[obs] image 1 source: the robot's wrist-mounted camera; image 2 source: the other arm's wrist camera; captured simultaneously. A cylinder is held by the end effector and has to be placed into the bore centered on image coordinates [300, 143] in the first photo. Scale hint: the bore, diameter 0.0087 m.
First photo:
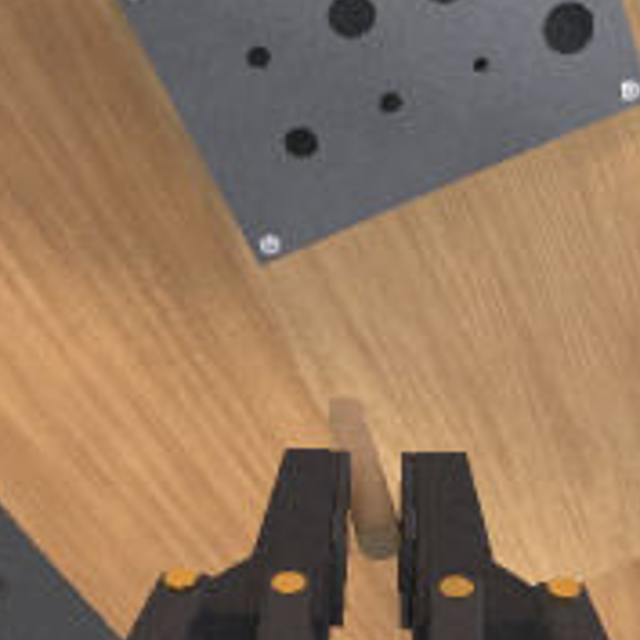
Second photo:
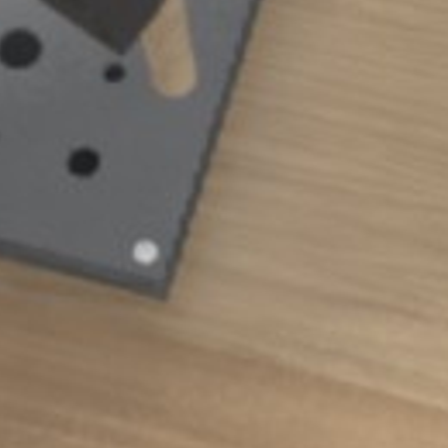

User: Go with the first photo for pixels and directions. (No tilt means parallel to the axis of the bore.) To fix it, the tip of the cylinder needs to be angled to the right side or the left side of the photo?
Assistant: It needs to be angled to the right side.

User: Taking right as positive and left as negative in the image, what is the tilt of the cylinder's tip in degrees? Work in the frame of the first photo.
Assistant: -2°

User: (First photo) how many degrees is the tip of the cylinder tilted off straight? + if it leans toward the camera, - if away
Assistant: -4°

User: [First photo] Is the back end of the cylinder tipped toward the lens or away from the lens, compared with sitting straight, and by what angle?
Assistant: Toward the lens, 4°

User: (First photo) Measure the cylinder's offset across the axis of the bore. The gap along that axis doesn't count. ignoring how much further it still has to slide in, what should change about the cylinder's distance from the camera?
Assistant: make it closer

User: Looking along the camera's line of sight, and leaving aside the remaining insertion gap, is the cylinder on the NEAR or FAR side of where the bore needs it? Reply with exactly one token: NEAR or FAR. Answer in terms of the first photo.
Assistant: FAR
